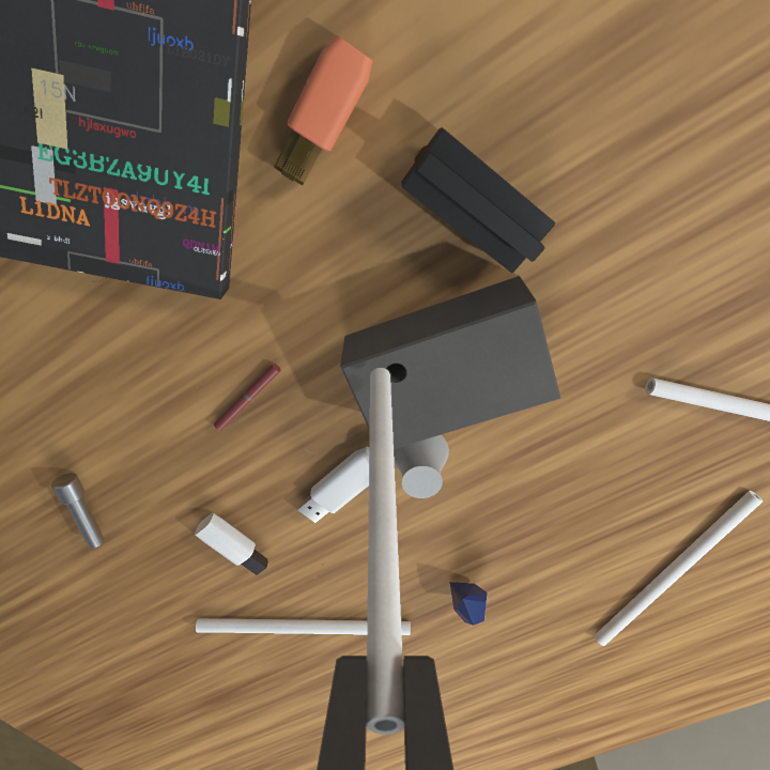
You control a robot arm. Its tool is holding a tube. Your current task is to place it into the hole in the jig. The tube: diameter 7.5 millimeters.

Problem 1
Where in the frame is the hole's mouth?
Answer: (396, 373)
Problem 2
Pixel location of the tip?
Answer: (380, 376)
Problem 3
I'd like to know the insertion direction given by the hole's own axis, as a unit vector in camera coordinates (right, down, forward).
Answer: [0.00, -0.48, 0.88]
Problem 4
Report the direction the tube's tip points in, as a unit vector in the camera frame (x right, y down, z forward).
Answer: [-0.02, -0.56, 0.83]
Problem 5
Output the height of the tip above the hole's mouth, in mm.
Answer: 7.6 mm
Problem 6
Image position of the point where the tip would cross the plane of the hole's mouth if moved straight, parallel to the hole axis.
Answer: (380, 367)
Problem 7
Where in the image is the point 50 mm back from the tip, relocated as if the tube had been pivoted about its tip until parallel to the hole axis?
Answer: (378, 455)
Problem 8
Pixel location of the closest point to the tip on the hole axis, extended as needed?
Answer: (396, 382)
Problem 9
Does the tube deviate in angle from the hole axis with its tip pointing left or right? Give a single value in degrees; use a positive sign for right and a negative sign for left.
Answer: -1
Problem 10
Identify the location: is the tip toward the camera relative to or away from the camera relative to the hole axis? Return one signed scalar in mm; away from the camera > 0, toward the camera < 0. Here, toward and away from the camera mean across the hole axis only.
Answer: -2.7
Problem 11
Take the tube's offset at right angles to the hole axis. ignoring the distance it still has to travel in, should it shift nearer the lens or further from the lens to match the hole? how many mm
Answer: further from the lens, 2.7 mm
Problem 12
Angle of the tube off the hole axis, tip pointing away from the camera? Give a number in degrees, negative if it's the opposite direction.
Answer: -5
